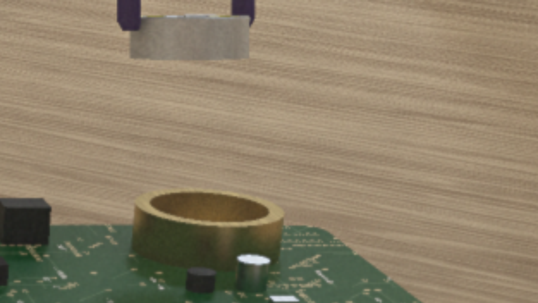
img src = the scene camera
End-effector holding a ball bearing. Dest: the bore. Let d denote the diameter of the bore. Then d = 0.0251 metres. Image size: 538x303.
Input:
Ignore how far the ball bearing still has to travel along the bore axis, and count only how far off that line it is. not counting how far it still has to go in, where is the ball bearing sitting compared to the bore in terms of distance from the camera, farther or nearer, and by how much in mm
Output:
farther, 10.2 mm
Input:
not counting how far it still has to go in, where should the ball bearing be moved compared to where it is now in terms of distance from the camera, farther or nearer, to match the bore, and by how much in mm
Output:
nearer, 10.2 mm
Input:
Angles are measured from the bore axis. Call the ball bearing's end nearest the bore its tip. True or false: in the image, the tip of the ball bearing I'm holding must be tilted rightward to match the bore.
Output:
False
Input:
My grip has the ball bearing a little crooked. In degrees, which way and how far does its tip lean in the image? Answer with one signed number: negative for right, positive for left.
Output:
-4°
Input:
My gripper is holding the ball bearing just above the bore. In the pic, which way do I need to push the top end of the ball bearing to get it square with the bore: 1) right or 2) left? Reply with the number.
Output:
1
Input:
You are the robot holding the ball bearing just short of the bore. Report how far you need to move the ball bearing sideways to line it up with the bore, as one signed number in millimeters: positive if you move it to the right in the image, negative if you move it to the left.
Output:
+7.2 mm
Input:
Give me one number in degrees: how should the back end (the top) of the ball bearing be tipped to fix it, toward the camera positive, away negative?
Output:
+8°
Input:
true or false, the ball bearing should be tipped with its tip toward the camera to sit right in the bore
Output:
false
